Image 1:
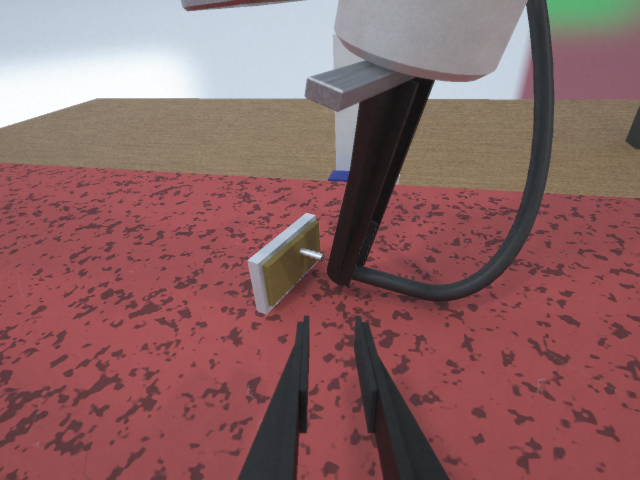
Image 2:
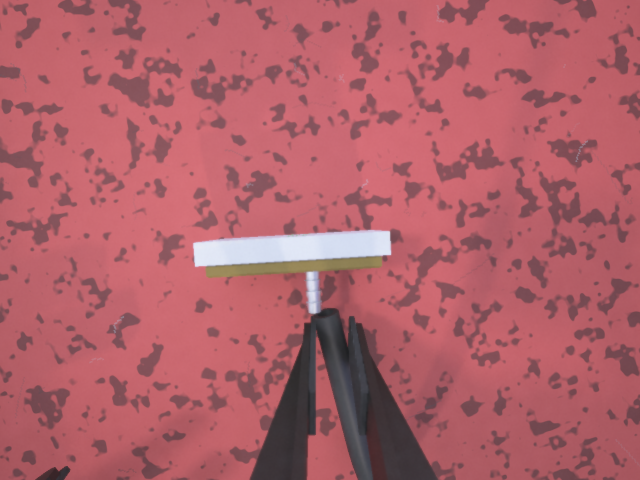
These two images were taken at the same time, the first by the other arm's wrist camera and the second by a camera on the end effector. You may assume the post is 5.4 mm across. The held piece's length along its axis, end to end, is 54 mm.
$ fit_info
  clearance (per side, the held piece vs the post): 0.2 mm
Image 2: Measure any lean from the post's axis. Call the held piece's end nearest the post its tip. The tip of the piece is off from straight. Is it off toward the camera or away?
toward
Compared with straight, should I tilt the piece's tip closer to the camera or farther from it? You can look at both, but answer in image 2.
Farther from the camera.
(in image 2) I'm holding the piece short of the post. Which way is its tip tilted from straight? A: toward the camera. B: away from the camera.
A
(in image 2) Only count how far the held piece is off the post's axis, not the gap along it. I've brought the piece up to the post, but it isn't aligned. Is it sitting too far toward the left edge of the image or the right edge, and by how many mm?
The right edge, 3.6 mm
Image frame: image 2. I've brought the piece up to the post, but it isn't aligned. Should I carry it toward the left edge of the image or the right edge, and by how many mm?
The left edge, 3.6 mm
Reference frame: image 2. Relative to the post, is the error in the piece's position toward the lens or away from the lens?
Away from the lens
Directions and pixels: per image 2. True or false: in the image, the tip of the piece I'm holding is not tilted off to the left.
False
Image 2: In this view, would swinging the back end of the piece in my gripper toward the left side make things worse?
No
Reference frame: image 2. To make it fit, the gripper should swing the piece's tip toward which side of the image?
Right
